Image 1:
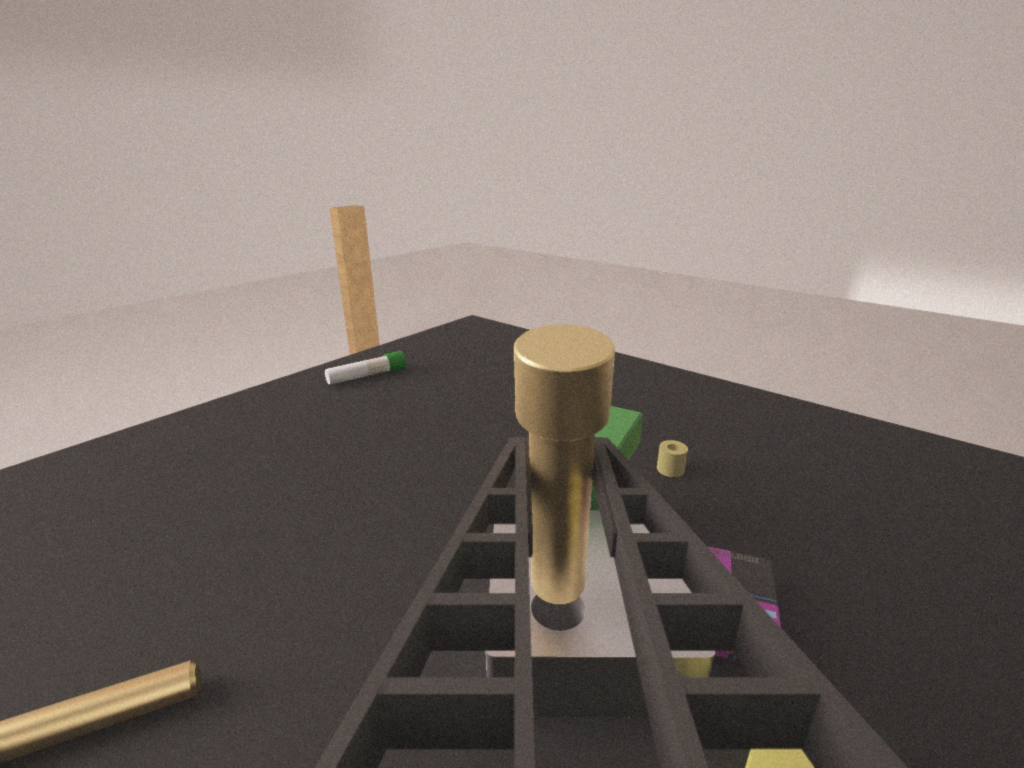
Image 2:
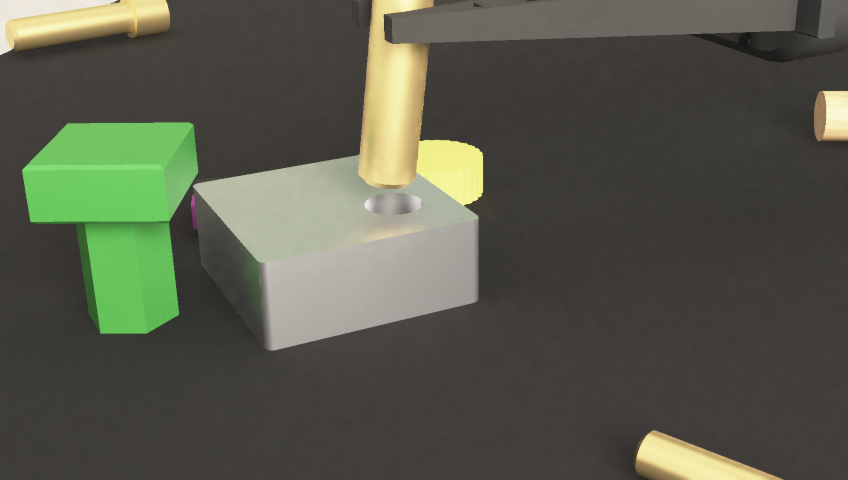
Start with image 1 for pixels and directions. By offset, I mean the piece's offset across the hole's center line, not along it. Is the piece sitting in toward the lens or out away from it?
out
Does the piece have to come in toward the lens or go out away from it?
in
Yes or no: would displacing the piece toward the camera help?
Yes
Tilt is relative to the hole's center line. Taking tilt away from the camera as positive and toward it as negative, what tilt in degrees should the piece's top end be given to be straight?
+7°
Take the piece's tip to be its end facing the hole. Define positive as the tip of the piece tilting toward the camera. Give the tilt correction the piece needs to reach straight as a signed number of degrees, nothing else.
7
